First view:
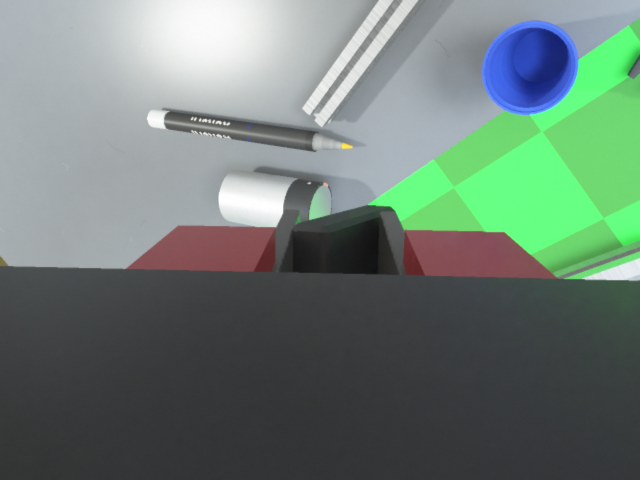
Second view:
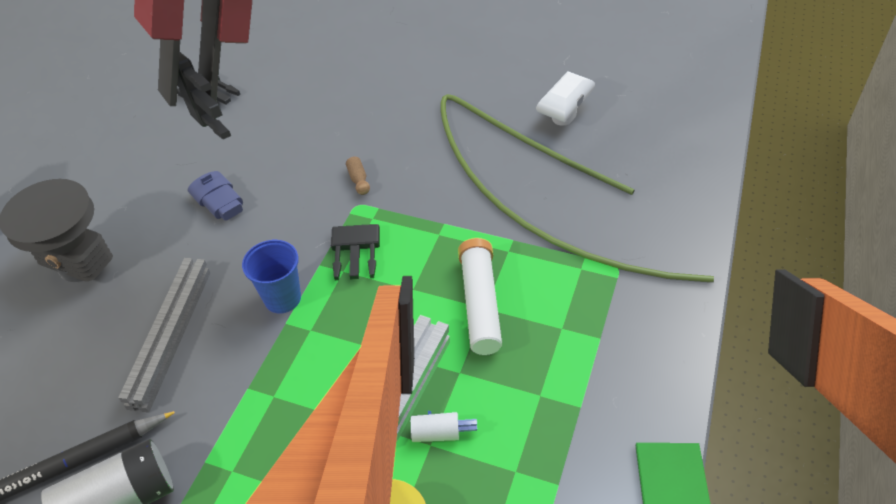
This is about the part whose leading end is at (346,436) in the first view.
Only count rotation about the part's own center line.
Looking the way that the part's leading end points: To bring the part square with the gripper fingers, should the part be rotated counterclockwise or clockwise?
Counterclockwise
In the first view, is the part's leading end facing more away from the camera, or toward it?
Away
